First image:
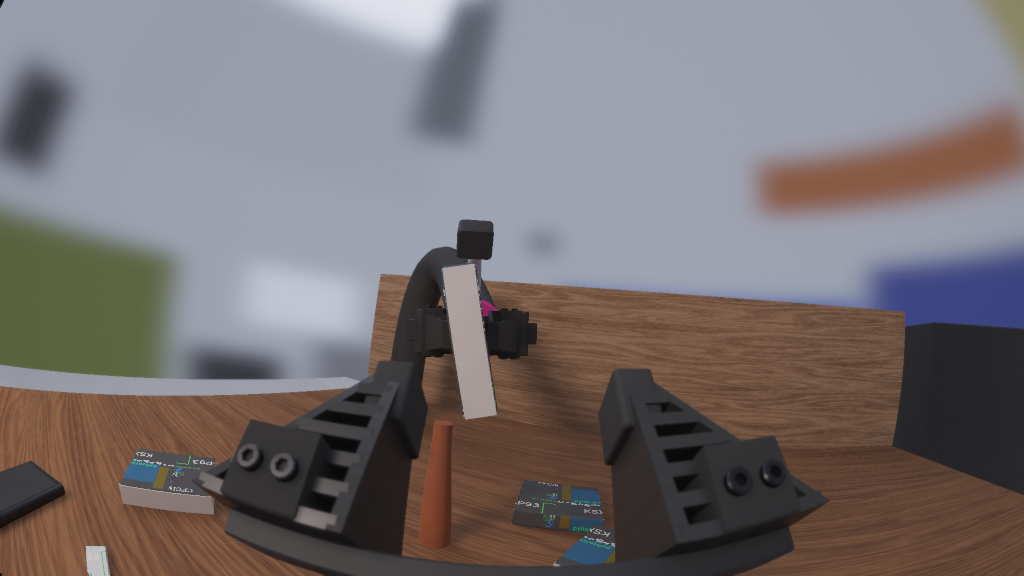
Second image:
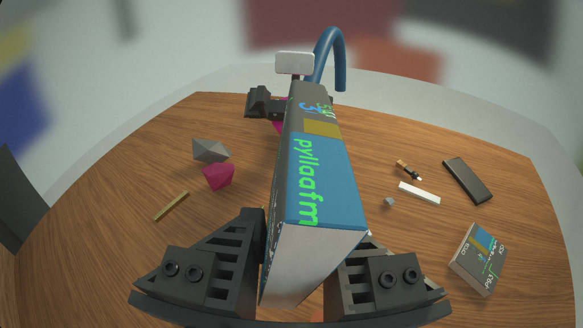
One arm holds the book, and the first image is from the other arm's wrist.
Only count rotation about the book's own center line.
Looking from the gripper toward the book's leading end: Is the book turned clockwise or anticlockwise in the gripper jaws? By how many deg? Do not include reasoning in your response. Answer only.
9.9° clockwise
